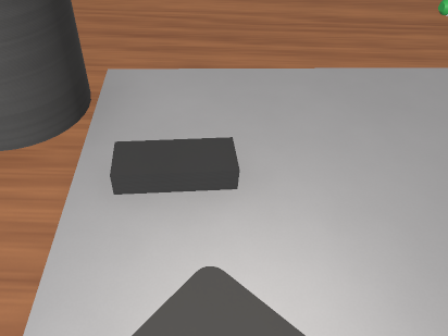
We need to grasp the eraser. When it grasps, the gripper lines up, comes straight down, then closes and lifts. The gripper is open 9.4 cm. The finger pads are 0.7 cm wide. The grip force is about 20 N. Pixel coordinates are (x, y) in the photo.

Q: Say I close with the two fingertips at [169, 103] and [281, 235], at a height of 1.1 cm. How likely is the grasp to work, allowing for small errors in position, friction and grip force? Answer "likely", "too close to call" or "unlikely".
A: too close to call
